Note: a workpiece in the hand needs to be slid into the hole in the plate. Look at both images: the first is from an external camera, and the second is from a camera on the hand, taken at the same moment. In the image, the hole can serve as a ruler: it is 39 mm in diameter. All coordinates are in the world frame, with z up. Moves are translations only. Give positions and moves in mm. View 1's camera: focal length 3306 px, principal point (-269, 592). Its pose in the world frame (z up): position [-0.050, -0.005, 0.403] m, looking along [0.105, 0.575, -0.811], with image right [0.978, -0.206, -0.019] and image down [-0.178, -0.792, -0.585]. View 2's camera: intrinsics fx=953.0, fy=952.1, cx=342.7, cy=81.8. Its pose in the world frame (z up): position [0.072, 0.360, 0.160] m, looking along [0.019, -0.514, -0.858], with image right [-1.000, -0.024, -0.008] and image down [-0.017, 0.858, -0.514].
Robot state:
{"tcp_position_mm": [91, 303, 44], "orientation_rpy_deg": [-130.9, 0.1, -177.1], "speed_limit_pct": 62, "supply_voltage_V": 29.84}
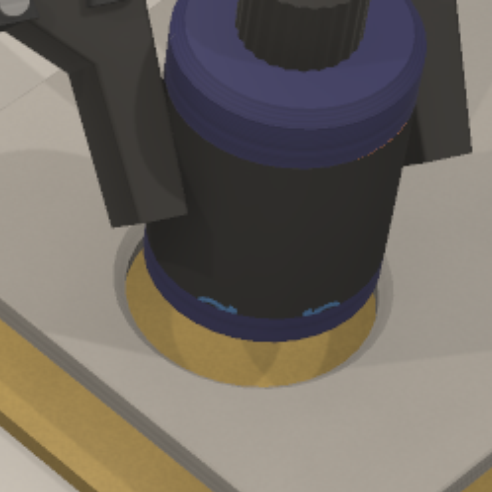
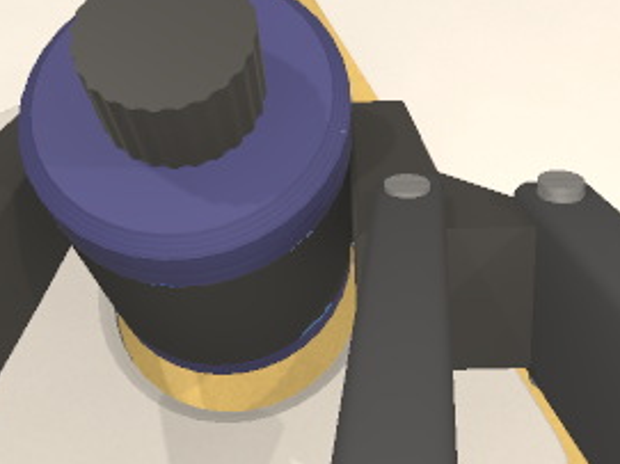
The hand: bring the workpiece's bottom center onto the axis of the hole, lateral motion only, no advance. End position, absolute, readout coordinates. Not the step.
[91, 304, 44]
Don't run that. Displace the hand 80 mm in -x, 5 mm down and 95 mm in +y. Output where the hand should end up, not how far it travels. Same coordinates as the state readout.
[11, 398, 39]
